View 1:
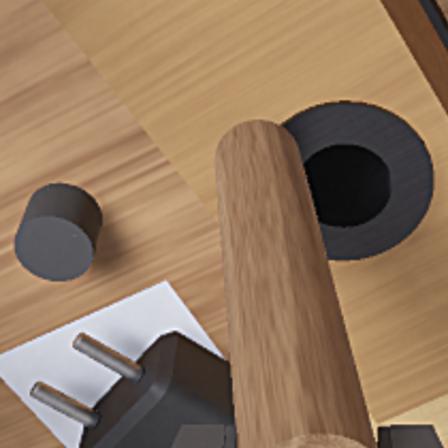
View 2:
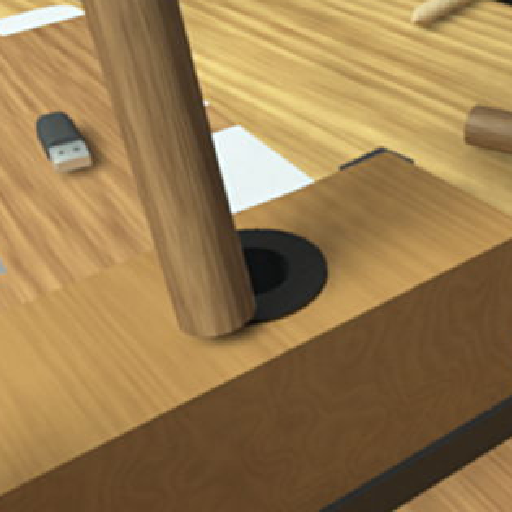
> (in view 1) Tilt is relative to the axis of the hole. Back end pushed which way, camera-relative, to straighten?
Away from the camera.

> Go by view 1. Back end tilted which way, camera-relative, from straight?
Toward the camera.

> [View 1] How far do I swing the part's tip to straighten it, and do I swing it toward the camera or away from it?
7°, toward the camera

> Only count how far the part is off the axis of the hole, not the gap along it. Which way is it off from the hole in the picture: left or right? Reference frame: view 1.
Left

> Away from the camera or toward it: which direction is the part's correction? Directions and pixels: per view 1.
Away from the camera.

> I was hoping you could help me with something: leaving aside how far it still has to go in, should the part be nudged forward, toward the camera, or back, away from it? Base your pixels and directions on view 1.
back

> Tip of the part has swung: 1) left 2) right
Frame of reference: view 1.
1
